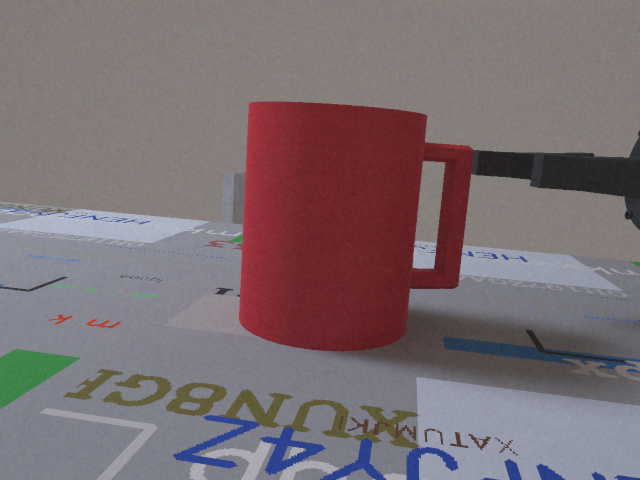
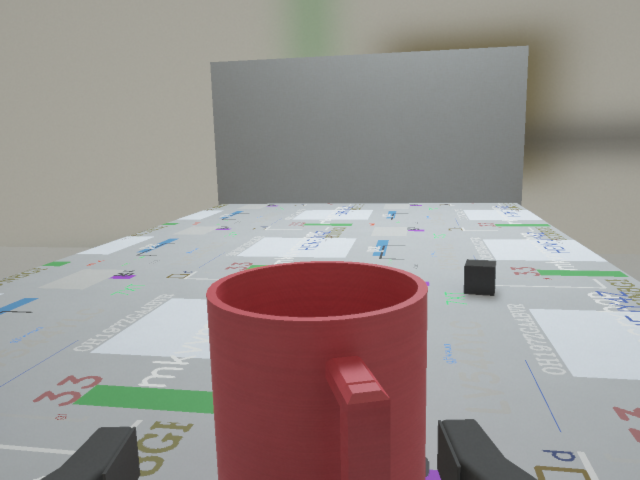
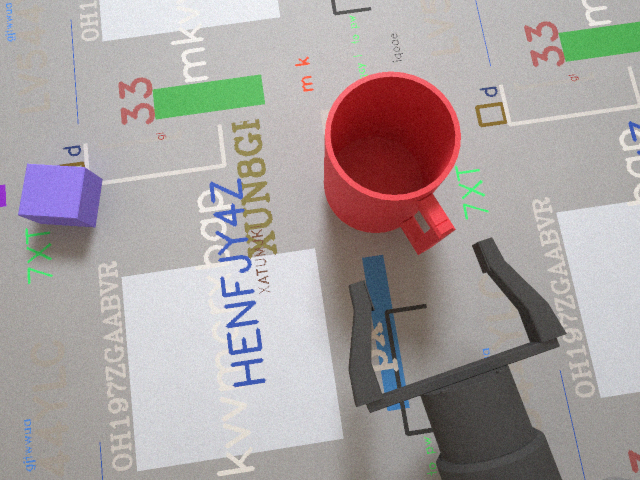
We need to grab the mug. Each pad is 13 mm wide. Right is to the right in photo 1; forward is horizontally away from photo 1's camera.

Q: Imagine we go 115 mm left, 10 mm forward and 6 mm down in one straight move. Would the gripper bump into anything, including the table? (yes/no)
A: yes
